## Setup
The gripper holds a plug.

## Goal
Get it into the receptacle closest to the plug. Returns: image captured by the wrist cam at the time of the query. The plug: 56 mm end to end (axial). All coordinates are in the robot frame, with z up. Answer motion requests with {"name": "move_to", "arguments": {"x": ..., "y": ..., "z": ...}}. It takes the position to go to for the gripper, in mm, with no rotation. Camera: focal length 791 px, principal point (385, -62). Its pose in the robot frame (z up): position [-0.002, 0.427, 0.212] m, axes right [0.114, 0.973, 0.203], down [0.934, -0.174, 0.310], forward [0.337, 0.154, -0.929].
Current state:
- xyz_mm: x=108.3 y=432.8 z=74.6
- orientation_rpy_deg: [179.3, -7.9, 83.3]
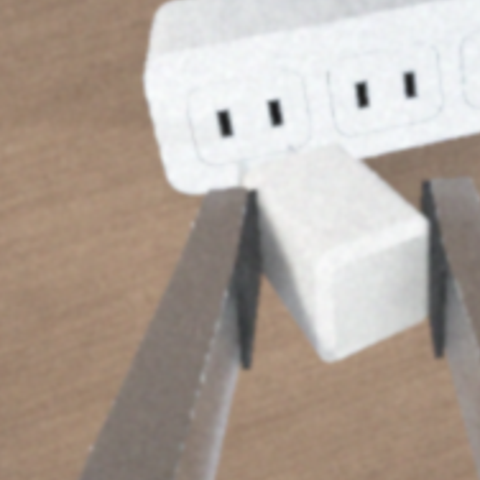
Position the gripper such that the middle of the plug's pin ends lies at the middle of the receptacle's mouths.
{"name": "move_to", "arguments": {"x": 101.7, "y": 431.0, "z": 64.1}}
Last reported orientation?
[179.3, -7.9, 83.3]
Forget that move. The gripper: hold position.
{"name": "move_to", "arguments": {"x": 108.3, "y": 432.8, "z": 74.6}}
